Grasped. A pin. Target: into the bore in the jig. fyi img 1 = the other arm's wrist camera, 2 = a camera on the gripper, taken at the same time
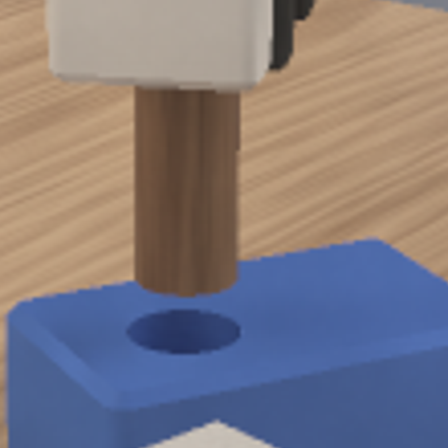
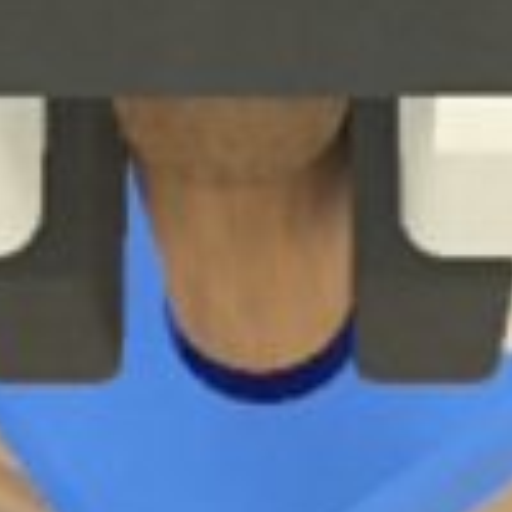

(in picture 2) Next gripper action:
It's lined up and straight, so slide it straight in.
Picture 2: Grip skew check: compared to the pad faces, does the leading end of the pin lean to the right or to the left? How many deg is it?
0.0°
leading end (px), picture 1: [186, 277]
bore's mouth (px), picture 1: [184, 331]
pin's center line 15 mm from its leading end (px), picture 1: [186, 147]
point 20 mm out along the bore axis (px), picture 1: [185, 159]
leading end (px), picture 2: [260, 277]
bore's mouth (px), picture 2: [266, 304]
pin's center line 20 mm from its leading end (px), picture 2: [247, 188]
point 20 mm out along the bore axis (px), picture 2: [254, 221]
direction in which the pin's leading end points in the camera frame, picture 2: [0.00, 0.30, 0.96]
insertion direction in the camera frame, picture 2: [0.00, 0.30, 0.96]
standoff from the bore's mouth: 6 mm
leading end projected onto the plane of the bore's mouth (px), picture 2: [263, 301]
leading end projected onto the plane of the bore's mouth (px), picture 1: [185, 331]
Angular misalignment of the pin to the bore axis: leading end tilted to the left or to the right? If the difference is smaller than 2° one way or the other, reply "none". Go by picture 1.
none
